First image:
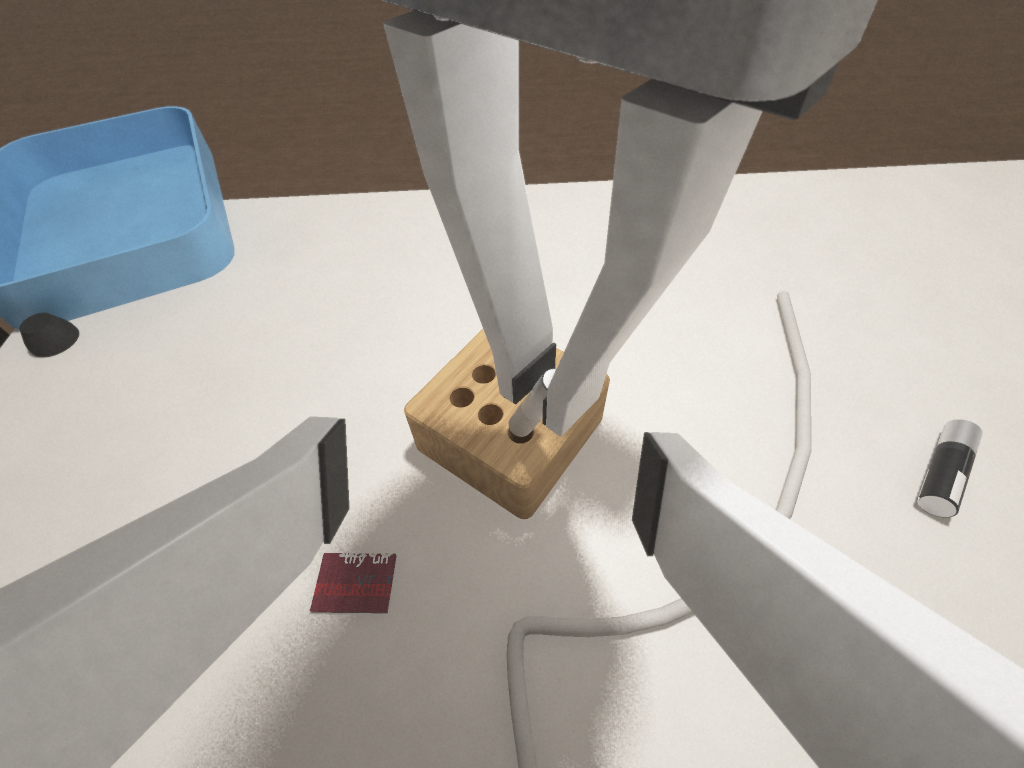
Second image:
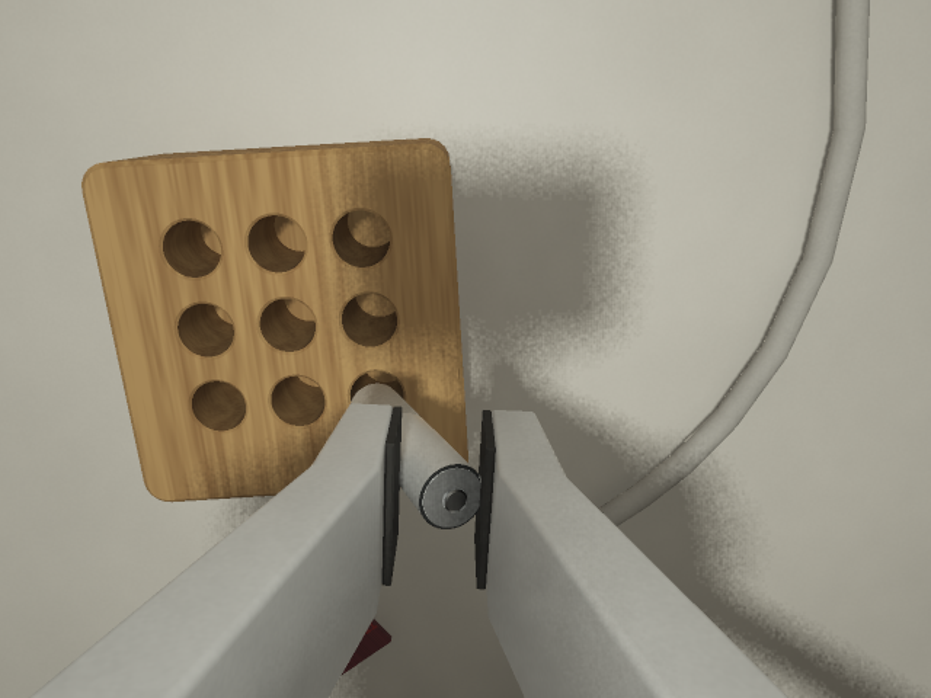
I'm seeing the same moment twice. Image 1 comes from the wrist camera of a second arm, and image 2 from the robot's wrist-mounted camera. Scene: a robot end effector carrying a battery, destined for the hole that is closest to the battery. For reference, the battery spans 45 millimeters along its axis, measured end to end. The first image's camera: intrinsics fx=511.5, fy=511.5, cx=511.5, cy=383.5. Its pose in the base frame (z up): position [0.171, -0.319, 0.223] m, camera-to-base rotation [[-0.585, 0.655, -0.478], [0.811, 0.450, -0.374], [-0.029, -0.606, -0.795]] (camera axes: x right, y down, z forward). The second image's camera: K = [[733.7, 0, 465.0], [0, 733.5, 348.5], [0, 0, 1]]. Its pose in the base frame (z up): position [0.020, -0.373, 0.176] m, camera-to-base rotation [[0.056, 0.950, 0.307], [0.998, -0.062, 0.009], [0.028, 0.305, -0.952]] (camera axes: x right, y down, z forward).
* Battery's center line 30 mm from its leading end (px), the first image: (543, 397)
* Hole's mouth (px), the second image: (376, 397)
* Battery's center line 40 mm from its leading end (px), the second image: (443, 487)
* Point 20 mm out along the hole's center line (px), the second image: (367, 437)
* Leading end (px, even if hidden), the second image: (374, 407)
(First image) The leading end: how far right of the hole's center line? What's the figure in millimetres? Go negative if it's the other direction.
-0.1
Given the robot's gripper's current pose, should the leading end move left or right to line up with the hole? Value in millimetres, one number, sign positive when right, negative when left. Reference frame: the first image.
0.1
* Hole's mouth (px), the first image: (520, 431)
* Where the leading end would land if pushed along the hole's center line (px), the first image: (520, 432)
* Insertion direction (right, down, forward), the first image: [0.03, 0.61, 0.79]
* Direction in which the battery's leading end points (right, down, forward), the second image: [-0.38, -0.23, 0.90]
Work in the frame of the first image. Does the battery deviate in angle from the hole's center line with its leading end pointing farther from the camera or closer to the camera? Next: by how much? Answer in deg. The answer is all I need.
Farther, 11°
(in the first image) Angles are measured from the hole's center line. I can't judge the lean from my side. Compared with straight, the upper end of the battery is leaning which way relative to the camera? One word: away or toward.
toward
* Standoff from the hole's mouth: 5.2 mm
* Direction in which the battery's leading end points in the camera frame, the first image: [-0.28, 0.43, 0.86]
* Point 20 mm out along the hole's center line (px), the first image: (519, 405)
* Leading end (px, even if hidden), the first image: (519, 425)
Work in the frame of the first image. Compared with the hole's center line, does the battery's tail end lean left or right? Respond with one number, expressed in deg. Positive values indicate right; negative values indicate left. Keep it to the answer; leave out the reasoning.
18
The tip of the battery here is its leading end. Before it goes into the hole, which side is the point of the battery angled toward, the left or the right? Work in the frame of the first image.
It's angled toward the left.
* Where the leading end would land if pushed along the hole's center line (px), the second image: (376, 398)
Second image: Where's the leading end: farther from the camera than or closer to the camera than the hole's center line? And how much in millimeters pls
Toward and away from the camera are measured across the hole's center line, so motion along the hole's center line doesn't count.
Farther, 0.2 mm
